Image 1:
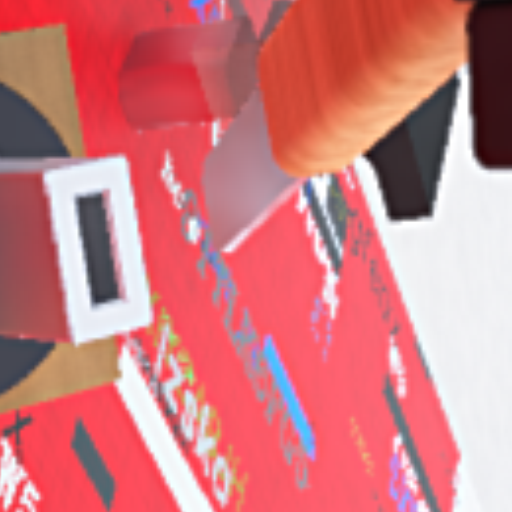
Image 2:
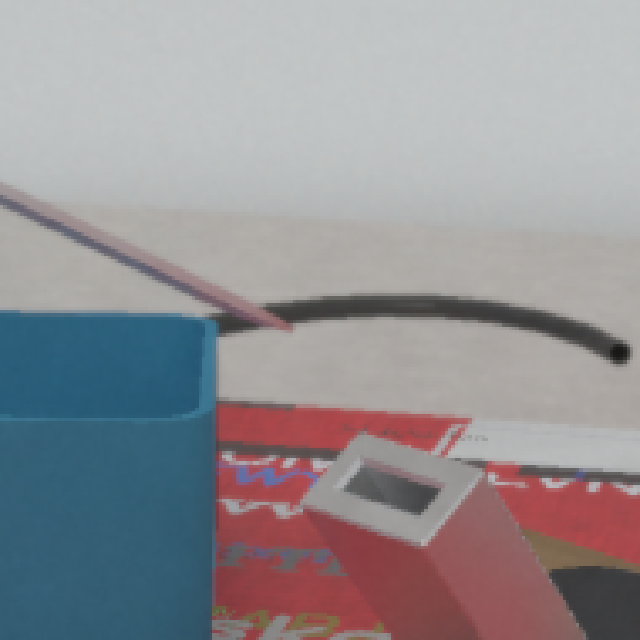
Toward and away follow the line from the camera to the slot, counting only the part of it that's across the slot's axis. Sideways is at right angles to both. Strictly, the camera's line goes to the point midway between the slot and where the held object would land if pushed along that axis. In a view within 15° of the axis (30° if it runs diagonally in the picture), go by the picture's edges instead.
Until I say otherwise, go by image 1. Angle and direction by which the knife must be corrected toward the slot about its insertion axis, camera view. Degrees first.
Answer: 4° counterclockwise
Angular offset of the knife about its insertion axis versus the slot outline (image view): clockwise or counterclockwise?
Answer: clockwise
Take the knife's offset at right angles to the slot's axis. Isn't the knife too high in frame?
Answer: Yes
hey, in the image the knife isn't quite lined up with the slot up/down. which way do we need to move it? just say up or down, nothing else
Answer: down
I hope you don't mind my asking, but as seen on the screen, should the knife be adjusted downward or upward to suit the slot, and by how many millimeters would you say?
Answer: Downward, 5.2 mm
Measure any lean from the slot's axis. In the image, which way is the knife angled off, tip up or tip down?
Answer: Tip down
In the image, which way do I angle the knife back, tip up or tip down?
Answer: Tip up
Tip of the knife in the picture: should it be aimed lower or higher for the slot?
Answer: higher
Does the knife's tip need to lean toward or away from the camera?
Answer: It needs to lean toward the camera.
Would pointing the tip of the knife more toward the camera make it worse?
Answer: No
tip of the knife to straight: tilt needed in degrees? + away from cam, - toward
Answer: -26°
